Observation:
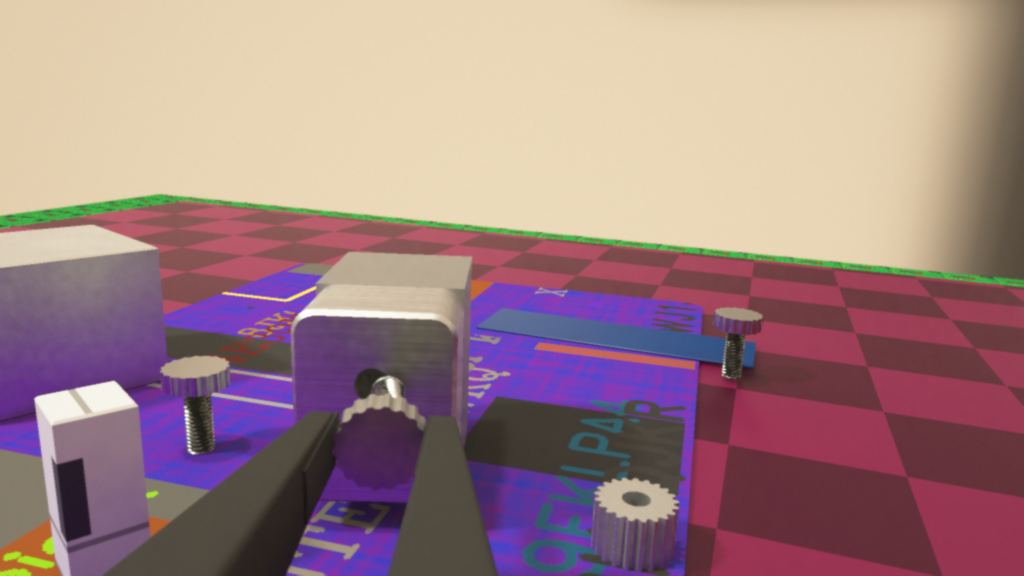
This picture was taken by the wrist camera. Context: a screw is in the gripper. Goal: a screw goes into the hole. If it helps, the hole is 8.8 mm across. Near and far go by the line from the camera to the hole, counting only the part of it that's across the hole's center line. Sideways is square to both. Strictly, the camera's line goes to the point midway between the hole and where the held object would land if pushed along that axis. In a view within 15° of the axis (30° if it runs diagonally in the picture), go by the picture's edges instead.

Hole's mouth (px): (372, 385)
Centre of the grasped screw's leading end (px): (388, 390)
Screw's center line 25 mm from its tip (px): (381, 444)
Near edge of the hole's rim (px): (379, 370)
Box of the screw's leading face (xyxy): [372, 376, 404, 405]
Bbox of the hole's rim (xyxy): [353, 368, 390, 402]
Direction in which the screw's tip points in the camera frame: [-0.10, -0.31, 0.95]
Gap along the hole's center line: 3 mm
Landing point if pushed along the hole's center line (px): (390, 386)
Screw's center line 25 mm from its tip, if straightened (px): (368, 438)
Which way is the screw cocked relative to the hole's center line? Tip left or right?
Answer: Left
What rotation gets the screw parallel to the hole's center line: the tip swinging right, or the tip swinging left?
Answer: Right
